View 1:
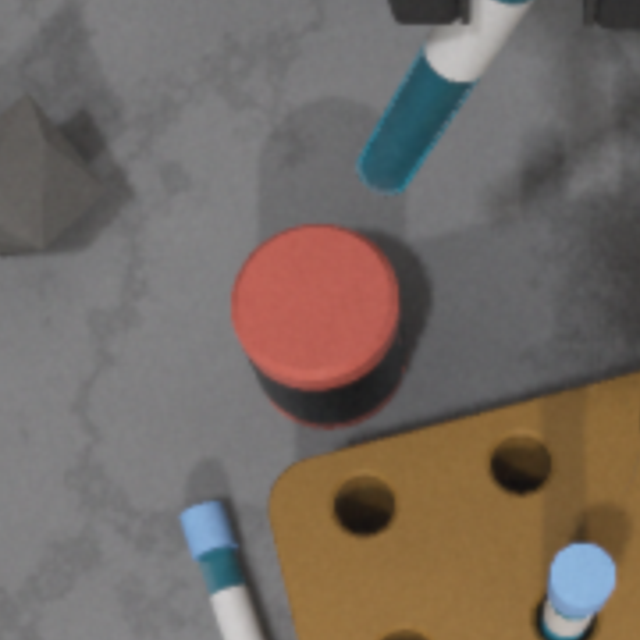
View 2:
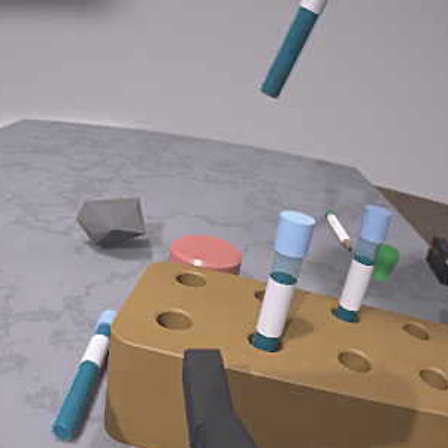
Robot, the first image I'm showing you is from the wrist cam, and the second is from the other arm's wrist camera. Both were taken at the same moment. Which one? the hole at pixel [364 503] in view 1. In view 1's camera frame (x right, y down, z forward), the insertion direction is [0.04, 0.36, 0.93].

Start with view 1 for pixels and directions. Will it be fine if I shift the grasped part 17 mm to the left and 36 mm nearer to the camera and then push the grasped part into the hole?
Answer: No. Tilt the grasped part's top 17 degrees to the left and 7 degrees further from the camera, pivoting on its lower end. Then make that move, and push it straight in.
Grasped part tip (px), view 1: (382, 172)
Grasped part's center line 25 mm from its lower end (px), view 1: (422, 108)
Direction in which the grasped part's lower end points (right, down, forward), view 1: [-0.28, 0.31, 0.91]
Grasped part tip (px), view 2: (268, 94)
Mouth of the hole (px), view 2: (191, 278)
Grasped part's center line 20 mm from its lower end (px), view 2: (287, 56)
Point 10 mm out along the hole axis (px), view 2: (194, 258)
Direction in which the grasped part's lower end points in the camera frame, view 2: [-0.33, 0.70, 0.64]
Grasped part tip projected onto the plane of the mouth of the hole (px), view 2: (239, 256)
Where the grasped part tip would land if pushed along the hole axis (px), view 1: (406, 339)
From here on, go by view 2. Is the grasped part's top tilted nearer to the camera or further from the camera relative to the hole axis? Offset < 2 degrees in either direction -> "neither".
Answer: Nearer
